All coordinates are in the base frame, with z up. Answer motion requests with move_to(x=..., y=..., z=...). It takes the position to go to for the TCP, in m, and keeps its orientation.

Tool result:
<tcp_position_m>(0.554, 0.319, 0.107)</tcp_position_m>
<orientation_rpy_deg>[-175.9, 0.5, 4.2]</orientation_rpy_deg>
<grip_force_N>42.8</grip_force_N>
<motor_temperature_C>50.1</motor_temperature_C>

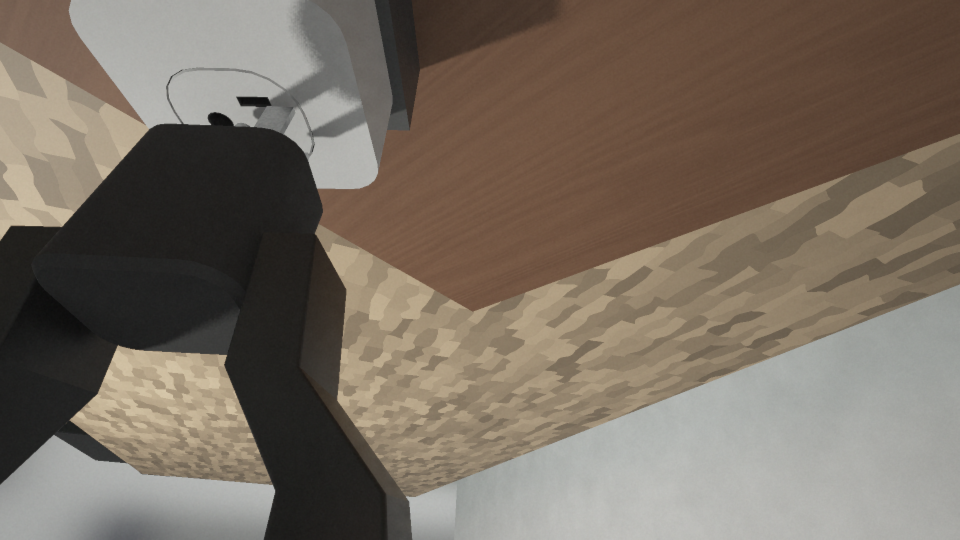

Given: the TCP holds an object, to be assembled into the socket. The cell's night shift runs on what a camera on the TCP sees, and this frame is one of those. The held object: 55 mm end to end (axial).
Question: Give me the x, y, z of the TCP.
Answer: (0.554, 0.319, 0.107)
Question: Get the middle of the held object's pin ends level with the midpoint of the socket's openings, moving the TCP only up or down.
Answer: move_to(x=0.554, y=0.319, z=0.104)
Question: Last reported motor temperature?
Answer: 50.1 C
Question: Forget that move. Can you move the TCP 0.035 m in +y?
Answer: move_to(x=0.554, y=0.354, z=0.107)
